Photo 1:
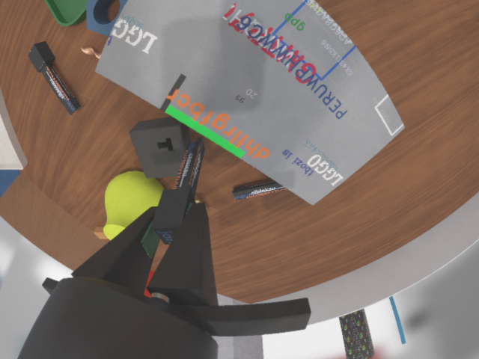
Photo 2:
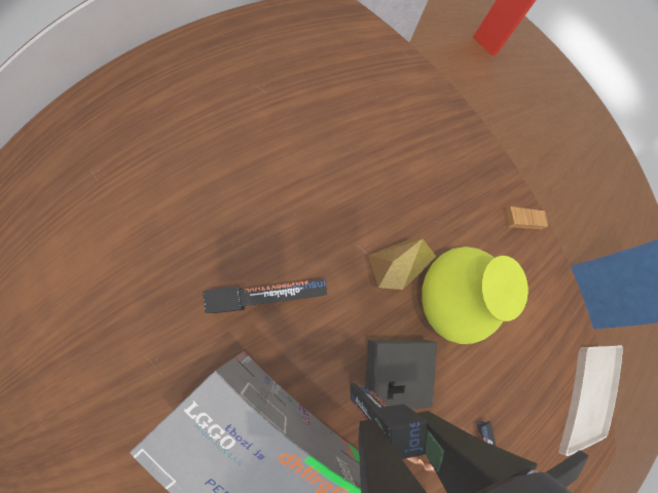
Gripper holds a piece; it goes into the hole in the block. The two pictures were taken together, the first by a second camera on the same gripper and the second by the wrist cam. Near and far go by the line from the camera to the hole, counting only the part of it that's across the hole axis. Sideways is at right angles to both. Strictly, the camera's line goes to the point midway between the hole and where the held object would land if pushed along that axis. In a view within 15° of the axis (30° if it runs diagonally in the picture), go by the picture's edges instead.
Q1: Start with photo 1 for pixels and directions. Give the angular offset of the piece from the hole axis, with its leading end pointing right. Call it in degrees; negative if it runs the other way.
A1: 0

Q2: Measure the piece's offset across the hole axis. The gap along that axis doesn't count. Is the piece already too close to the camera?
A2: Yes

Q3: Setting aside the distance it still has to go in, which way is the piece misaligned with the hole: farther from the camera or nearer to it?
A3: Nearer
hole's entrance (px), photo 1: (164, 145)
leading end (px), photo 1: (196, 143)
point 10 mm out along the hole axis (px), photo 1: (161, 151)
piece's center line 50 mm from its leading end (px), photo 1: (184, 184)
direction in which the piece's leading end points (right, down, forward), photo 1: [-0.03, -0.65, 0.76]
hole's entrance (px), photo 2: (396, 390)
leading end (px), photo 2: (358, 390)
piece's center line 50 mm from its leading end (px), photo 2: (380, 413)
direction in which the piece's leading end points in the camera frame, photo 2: [-0.14, 0.24, 0.96]
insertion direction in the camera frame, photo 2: [-0.14, 0.24, 0.96]
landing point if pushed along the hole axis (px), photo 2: (358, 390)
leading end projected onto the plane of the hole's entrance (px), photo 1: (196, 143)

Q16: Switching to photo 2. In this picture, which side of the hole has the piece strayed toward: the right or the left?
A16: It has strayed toward the left.

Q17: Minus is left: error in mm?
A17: -28 mm
